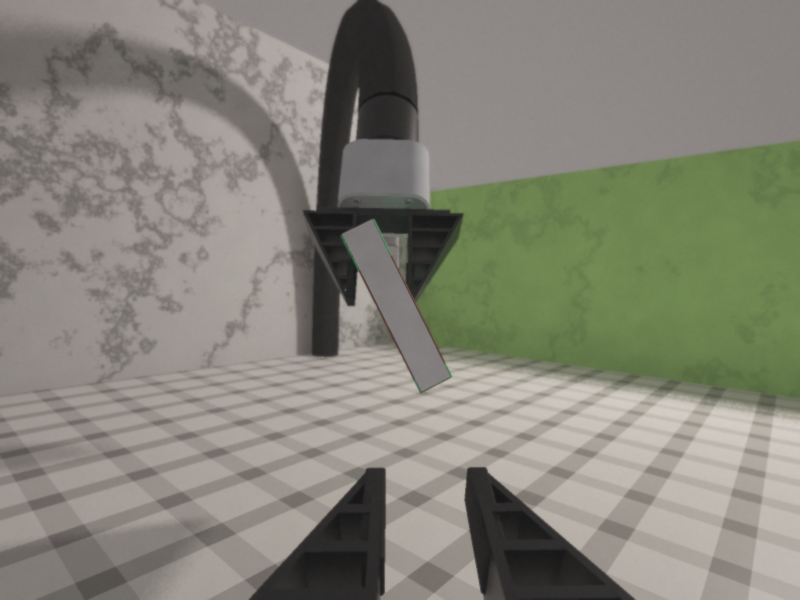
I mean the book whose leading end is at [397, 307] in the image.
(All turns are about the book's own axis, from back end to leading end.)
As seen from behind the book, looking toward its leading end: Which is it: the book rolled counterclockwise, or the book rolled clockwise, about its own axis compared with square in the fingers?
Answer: Clockwise
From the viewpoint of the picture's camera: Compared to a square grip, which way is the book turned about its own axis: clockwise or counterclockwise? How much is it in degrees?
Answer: Counterclockwise, 28°
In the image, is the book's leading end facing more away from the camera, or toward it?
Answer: Toward
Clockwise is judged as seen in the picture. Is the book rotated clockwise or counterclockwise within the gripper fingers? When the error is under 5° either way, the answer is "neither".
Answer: Counterclockwise
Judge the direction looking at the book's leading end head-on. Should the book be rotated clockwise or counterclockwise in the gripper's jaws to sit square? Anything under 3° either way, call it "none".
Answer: Clockwise
